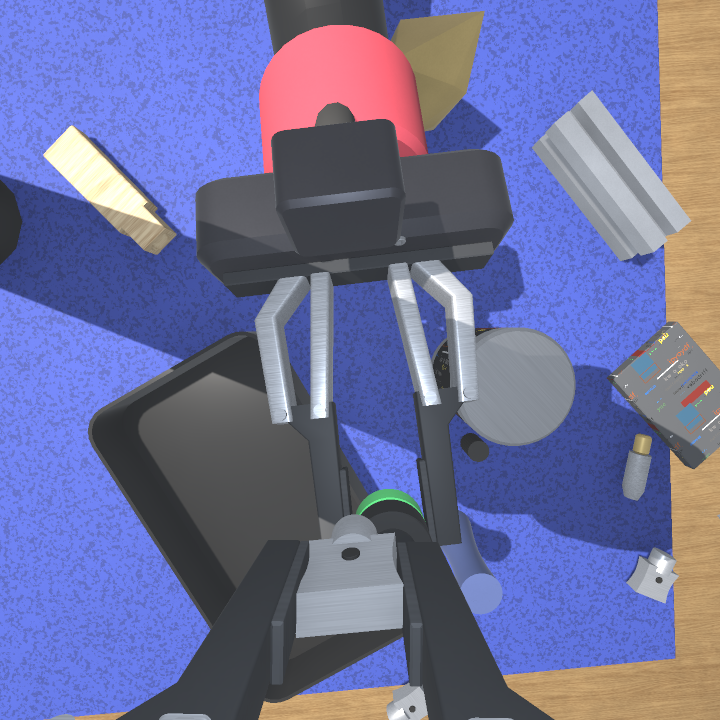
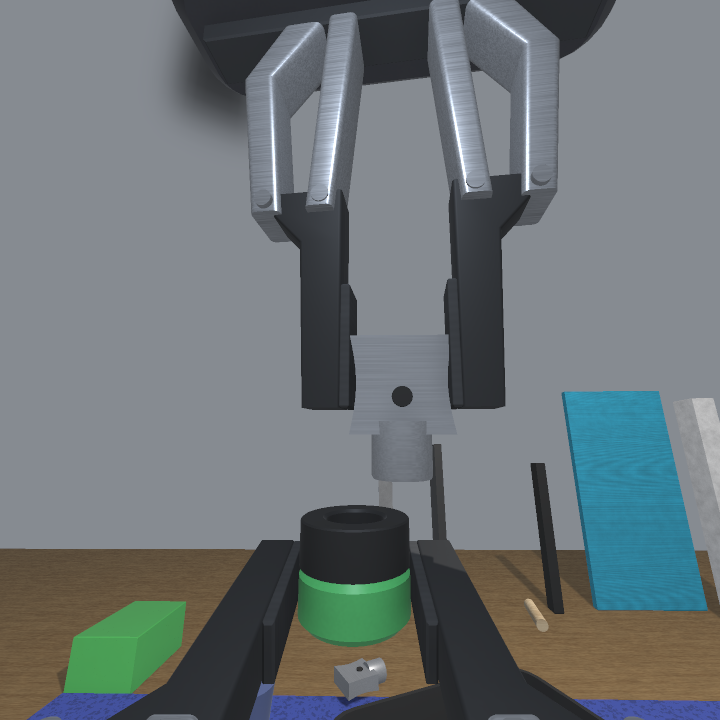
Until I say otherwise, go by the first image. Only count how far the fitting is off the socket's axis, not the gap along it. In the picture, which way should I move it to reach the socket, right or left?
right

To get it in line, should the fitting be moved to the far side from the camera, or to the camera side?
To the far side from the camera, 11.6 mm.

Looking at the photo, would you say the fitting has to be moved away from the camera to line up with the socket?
Yes

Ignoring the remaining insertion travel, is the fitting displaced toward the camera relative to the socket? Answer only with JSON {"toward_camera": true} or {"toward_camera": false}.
{"toward_camera": true}
